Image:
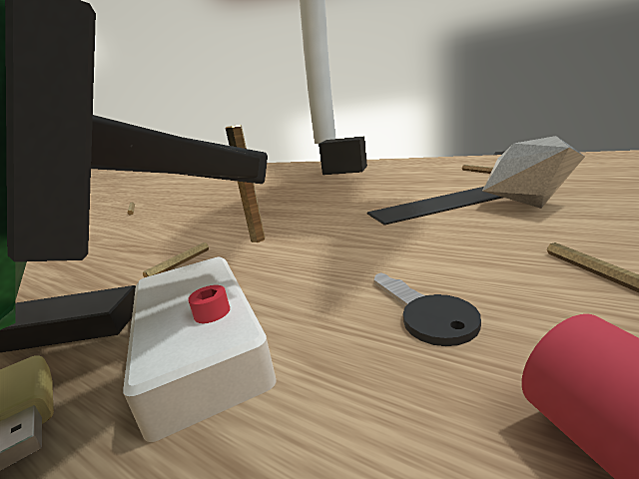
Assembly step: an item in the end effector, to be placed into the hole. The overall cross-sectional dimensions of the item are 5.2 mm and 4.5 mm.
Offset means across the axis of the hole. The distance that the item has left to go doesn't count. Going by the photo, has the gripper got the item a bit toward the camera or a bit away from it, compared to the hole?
A bit away from the camera, 15 mm.
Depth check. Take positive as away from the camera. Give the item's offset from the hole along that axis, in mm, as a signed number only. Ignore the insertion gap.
+15
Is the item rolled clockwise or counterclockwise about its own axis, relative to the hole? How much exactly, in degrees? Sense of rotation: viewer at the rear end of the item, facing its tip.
Can't tell exactly from this view: somewhere between 7.0° clockwise and 22.0° counterclockwise. I'd look again from closer, or from another side.
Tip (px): [258, 240]
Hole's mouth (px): [206, 294]
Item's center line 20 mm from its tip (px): [245, 180]
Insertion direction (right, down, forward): [0.13, 0.92, 0.36]
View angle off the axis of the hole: 63.9°
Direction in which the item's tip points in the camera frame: [0.13, 0.92, 0.36]
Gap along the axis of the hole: 7 mm
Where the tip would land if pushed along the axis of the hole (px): [262, 258]
